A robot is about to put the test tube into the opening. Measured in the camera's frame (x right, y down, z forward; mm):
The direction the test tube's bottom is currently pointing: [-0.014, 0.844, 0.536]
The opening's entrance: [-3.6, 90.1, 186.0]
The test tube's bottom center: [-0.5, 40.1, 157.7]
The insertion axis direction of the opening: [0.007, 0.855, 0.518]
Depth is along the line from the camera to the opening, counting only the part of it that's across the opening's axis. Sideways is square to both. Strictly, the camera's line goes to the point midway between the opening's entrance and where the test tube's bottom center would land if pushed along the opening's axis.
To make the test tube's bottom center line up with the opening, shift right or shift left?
left

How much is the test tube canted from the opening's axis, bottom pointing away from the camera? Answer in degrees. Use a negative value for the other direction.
1

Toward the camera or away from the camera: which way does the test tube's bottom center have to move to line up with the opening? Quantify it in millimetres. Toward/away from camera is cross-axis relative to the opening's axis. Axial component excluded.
2 mm toward

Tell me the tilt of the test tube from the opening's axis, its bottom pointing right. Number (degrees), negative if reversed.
-1
